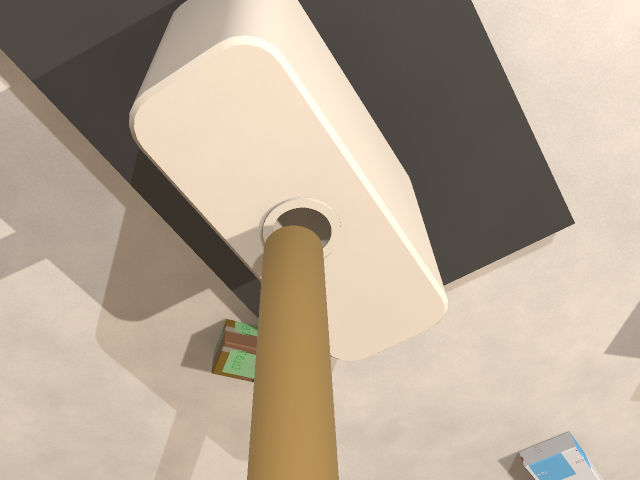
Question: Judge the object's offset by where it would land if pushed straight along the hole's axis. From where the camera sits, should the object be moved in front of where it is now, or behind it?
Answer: in front

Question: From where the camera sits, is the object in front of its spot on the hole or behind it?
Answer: behind

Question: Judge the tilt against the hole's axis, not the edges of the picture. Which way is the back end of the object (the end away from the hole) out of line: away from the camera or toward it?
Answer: Toward it

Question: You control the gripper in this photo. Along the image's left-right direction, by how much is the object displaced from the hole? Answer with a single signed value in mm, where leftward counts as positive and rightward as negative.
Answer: +2.5 mm

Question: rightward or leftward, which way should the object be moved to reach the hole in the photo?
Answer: rightward

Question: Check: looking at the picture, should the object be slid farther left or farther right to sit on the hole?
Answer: Farther right
